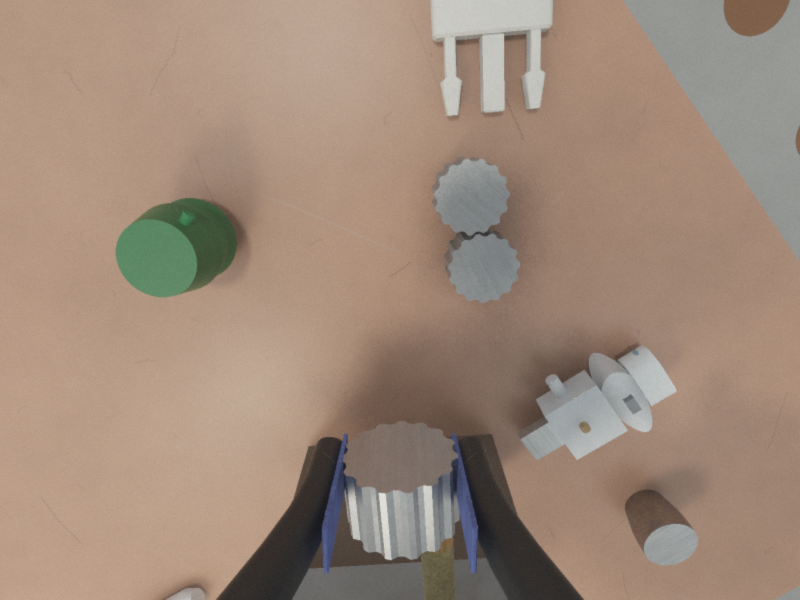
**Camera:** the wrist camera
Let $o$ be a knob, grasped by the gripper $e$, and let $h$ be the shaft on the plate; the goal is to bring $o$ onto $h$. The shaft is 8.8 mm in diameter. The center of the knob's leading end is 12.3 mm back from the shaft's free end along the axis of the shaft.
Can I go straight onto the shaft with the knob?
Not yet. Move the knob 8 mm right and 3 mm away from the camera. Then guide it straight on.
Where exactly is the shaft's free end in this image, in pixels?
[436, 539]
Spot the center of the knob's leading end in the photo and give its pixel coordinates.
[403, 514]
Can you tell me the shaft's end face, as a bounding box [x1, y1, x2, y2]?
[419, 526, 453, 553]
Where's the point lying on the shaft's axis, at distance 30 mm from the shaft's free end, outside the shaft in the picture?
[430, 443]
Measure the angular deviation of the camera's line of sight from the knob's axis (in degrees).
48
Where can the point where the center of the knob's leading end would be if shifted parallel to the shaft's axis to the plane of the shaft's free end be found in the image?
[407, 552]
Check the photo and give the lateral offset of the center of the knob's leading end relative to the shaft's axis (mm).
9
